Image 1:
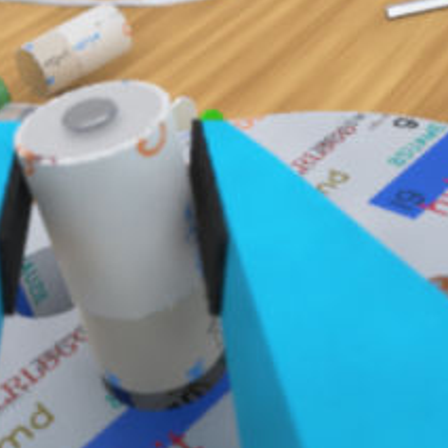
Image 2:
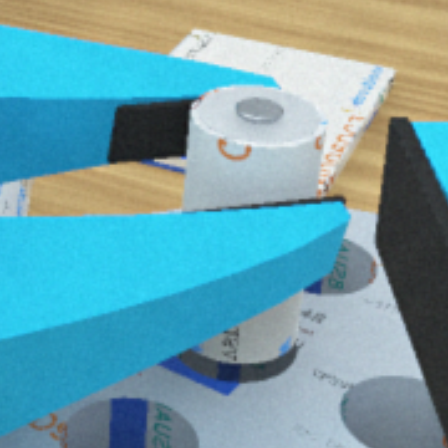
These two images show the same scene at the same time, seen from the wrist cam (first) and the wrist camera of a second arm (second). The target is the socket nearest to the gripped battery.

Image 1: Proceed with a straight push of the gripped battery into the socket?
Yes. It's lined up and straight, so push it straight in.

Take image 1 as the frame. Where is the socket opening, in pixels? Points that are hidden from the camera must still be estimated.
[164, 355]

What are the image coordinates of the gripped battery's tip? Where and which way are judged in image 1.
[159, 340]

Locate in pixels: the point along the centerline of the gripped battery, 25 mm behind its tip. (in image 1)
[128, 239]

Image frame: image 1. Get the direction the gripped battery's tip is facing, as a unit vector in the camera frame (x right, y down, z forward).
[0.25, 0.84, 0.48]

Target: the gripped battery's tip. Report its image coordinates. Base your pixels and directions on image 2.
[234, 327]

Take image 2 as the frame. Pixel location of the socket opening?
[233, 343]

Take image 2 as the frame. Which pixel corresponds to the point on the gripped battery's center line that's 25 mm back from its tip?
[246, 225]

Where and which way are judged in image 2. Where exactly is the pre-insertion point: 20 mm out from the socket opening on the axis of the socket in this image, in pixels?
[242, 263]

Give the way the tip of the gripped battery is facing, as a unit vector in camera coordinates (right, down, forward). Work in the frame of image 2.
[-0.03, 0.87, 0.49]

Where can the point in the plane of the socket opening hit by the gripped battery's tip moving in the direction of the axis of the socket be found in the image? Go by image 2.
[233, 343]

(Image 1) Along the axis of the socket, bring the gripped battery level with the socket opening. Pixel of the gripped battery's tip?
[164, 356]
